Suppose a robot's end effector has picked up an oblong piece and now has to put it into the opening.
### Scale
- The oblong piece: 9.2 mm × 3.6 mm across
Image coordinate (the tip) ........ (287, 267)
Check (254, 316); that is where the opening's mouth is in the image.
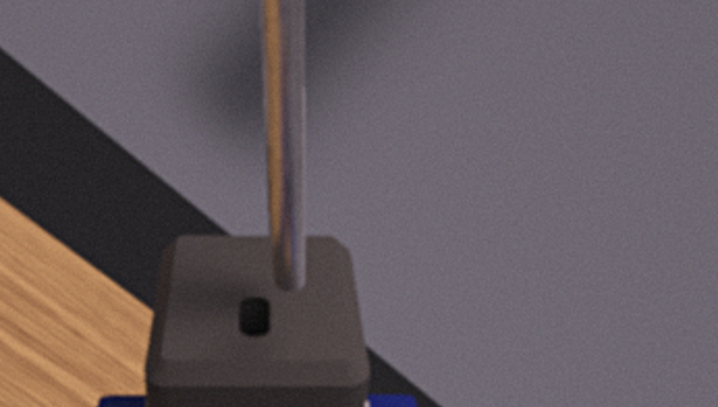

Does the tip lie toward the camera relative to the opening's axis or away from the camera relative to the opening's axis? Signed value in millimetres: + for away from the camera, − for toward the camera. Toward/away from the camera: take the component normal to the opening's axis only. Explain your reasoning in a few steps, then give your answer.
Tip at (287, 267), opening at (254, 316)
Gap along the axis ≈ 5.7 mm
Pushed straight in, it lands at (286, 308)
Its miss has a component of 8.1 px away from the camera
Scale that way ≈ 4.22 px/mm
Offset = 8.1 / 4.22 = 1.9 mm
Final answer: 1.9
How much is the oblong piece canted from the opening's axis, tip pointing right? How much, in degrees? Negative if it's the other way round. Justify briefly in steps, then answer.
Tip at (287, 267)
20 mm back along its center line: (283, 120)
If it were straight, that would be at (290, 101)
The difference has a component of 7.2 px left
At about 9.43 px/mm, that's 7.2 / 9.43 = 0.8 mm
Its back end leans asin(0.8 / 20) = 2° that way, so its tip points right
Final answer: 2
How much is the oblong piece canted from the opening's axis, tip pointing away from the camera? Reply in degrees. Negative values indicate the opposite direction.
12
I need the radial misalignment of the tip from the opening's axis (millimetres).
4.3 mm
